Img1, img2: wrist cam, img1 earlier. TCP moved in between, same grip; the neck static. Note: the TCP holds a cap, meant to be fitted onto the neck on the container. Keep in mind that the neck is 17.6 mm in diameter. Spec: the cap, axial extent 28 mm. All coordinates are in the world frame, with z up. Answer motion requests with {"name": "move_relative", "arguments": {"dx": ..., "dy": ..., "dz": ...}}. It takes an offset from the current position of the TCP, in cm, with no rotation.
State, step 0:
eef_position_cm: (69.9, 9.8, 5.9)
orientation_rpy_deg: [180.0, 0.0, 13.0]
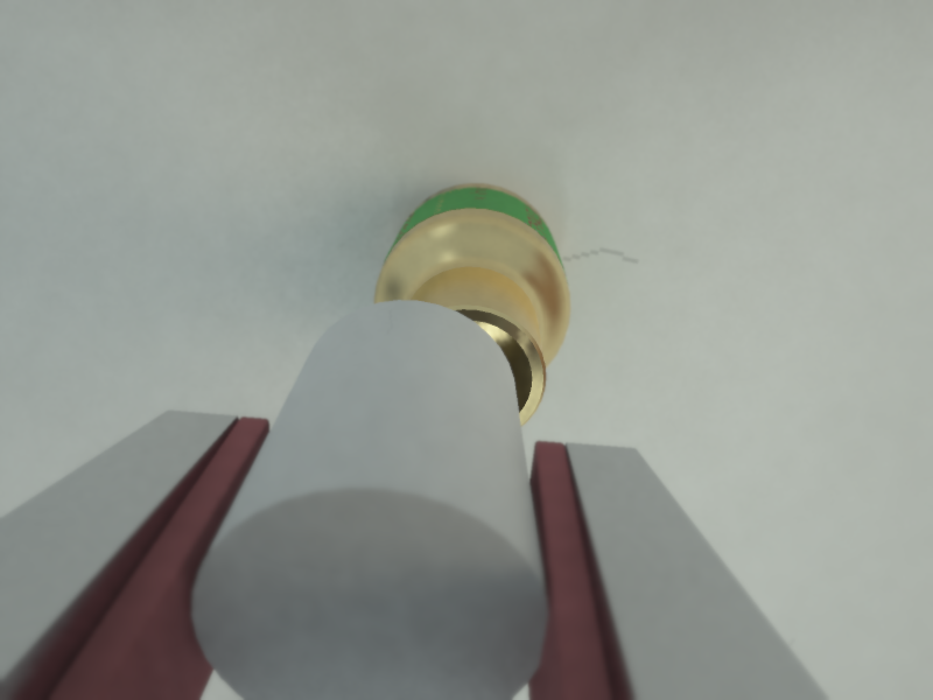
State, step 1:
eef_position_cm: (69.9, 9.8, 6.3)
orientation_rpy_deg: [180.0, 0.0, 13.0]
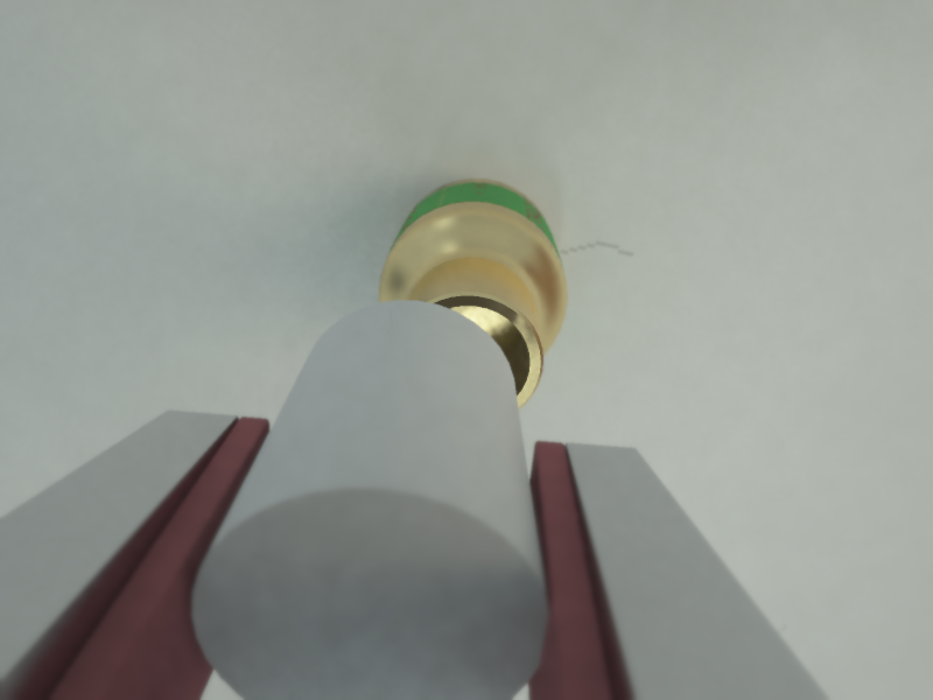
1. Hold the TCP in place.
{"name": "move_relative", "arguments": {"dx": 0.0, "dy": 0.0, "dz": 0.0}}
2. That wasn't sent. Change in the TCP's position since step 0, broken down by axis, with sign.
(0.0, 0.0, 0.4)
